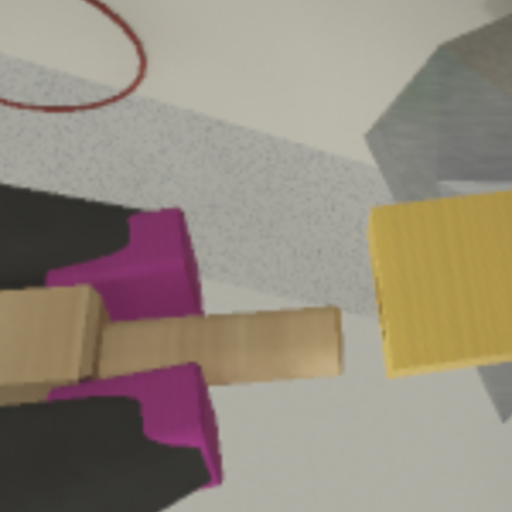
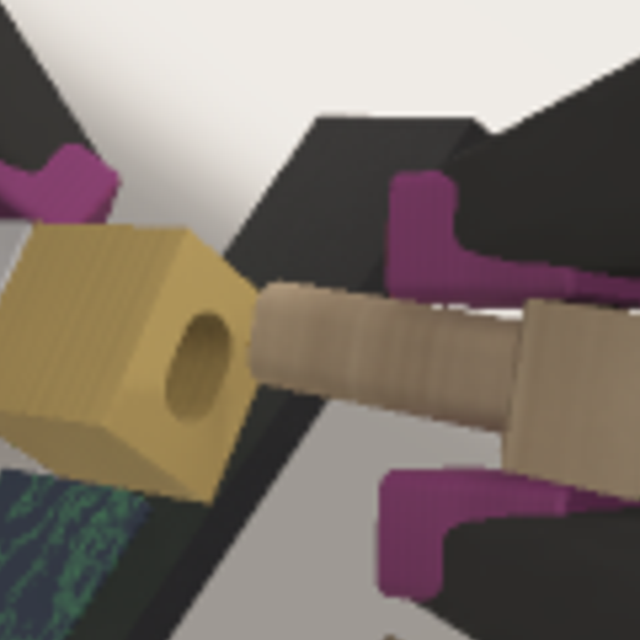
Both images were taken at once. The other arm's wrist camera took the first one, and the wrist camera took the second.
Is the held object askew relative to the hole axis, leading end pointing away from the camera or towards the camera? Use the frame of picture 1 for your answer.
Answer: towards
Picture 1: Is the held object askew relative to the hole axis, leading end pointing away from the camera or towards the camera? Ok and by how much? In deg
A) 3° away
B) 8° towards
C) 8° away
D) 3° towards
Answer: D
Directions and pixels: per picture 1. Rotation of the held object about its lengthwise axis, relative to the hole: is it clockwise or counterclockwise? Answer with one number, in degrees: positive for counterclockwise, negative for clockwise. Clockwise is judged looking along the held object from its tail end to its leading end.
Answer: 26
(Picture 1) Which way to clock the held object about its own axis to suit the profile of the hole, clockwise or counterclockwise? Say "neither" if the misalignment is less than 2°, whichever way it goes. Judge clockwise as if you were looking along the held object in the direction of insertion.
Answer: clockwise
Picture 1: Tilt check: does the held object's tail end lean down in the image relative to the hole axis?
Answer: no
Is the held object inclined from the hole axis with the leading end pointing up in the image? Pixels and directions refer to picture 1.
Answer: no
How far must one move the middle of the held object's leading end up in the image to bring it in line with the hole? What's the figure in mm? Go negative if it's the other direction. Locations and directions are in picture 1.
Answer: 4.2
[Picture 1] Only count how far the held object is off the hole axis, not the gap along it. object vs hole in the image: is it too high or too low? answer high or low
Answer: low
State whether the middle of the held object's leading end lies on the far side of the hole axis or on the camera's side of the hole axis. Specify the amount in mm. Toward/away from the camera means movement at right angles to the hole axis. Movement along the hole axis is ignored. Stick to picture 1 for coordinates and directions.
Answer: 0.4 mm to the far side
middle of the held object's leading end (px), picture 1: [341, 340]
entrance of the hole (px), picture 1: [379, 297]
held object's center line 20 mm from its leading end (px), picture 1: [157, 354]
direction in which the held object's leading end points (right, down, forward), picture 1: [0.99, -0.07, 0.11]
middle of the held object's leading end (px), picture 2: [268, 332]
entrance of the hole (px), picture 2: [199, 367]
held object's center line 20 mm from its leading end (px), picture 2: [481, 371]
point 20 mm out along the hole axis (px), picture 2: [404, 389]
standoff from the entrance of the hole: 4.7 mm
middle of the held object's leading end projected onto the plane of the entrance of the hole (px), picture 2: [224, 328]
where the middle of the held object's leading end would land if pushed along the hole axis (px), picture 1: [383, 334]
